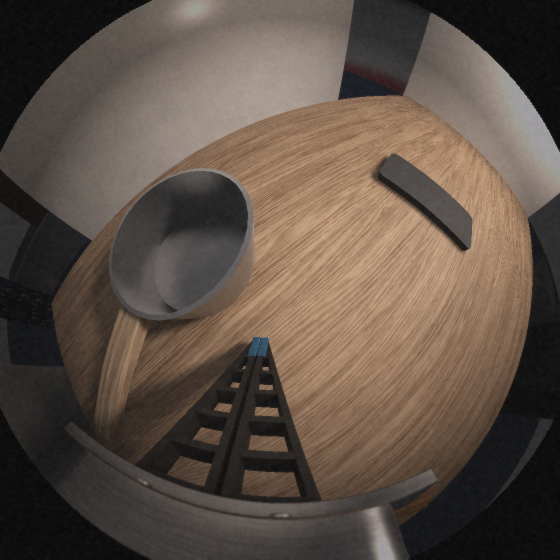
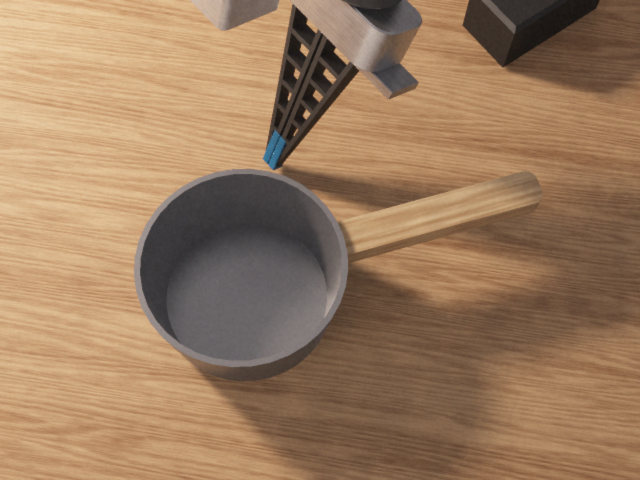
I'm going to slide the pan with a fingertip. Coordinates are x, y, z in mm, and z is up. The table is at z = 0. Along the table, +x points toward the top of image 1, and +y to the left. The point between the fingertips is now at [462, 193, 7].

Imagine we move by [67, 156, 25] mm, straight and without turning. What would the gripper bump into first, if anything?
The pan

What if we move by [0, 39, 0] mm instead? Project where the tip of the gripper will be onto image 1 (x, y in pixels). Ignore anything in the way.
[213, 339]

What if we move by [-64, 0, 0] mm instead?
[261, 417]

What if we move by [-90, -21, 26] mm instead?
[288, 460]
